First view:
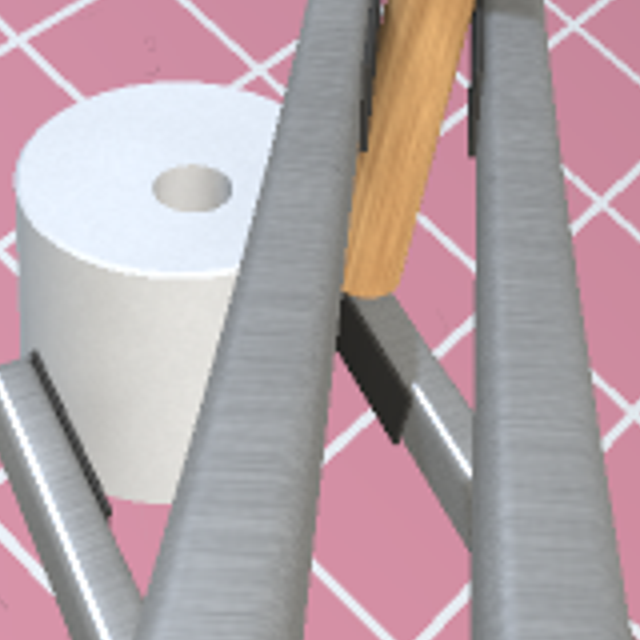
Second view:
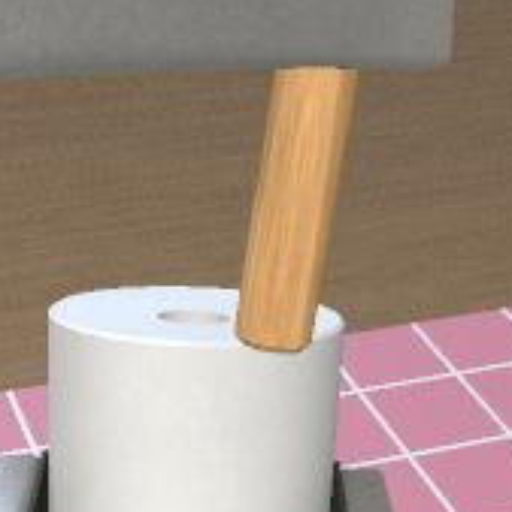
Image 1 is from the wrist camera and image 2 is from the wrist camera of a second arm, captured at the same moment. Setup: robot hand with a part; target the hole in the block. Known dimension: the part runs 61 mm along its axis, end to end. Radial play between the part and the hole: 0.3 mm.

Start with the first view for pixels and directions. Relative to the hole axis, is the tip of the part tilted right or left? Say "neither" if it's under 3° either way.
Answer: left

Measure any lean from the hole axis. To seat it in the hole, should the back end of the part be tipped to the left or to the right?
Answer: left

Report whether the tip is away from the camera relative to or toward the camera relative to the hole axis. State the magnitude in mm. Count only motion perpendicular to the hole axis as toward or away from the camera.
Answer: 15.4 mm toward
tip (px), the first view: [360, 277]
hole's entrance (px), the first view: [193, 188]
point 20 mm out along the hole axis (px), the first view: [198, 29]
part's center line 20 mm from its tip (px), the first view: [401, 115]
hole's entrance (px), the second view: [193, 317]
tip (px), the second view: [271, 344]
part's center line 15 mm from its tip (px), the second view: [296, 193]
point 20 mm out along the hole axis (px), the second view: [200, 138]
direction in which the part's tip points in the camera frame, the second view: [-0.13, 0.90, 0.41]
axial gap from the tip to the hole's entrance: 1.8 mm
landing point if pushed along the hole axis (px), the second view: [270, 362]
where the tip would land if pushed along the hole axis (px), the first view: [359, 291]

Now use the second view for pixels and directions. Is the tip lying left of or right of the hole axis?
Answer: right

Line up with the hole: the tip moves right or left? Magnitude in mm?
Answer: 8.5 mm left
